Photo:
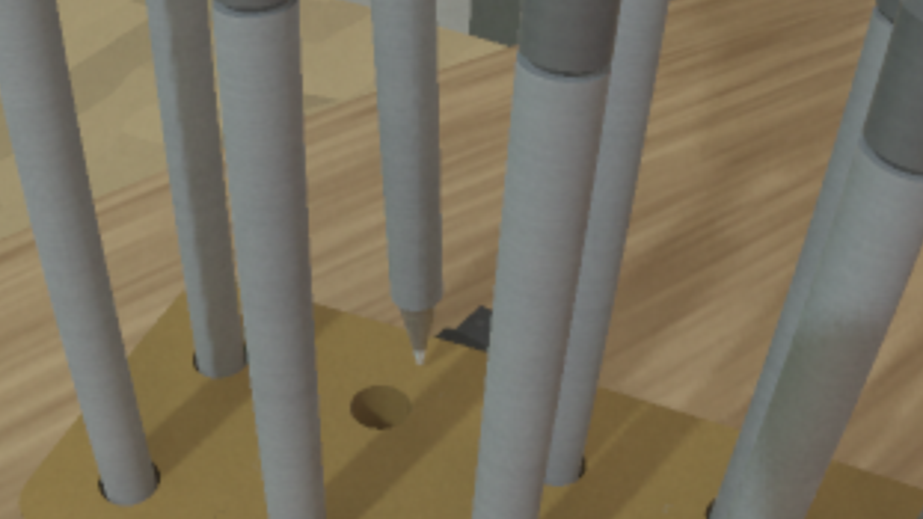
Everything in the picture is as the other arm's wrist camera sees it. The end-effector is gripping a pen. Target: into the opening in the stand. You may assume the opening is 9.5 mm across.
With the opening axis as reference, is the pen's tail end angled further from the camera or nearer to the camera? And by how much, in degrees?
Nearer, 4°
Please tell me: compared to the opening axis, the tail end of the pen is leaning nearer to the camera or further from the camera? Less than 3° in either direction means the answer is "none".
Nearer
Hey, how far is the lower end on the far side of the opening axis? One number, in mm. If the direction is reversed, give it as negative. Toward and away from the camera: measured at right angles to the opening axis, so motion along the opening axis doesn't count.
8
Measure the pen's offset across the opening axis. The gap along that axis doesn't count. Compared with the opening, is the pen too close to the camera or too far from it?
Too far
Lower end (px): [420, 363]
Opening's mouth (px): [380, 406]
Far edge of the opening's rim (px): [381, 385]
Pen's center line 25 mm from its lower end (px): [414, 246]
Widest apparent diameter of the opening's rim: 61 px
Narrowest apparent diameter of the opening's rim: 44 px
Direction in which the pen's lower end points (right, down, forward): [0.02, 0.60, 0.80]
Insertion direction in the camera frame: [-0.04, 0.65, 0.76]
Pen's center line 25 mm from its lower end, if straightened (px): [424, 239]
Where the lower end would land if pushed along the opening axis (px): [419, 370]
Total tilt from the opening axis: 5°
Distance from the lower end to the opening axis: 10 mm
